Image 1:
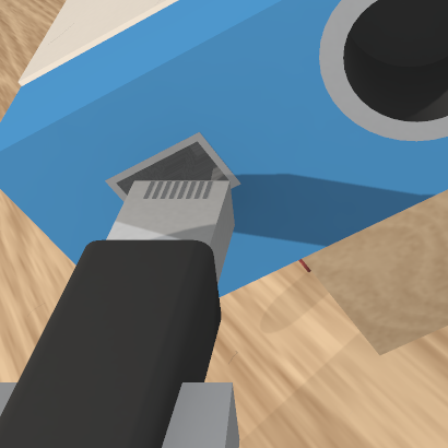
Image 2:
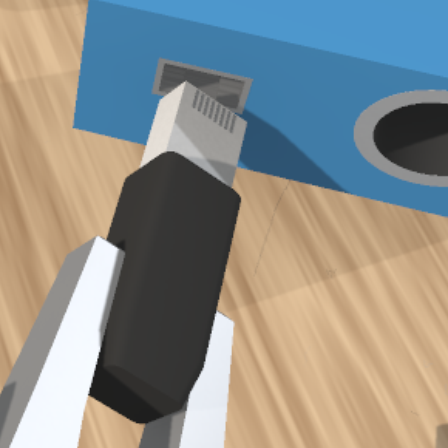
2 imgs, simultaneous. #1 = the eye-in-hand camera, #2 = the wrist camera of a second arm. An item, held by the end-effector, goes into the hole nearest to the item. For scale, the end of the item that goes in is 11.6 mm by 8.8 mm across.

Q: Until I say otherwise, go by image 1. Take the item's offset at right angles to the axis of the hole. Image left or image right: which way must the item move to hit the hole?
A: Image left
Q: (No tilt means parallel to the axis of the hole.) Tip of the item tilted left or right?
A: Right
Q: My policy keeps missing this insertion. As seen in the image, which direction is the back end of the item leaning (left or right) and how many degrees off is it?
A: Left, 5 degrees
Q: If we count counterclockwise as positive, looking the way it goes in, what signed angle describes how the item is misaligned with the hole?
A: -28°
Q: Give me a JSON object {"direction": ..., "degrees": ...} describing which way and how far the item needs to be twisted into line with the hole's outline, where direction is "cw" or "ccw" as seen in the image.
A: {"direction": "ccw", "degrees": 28}
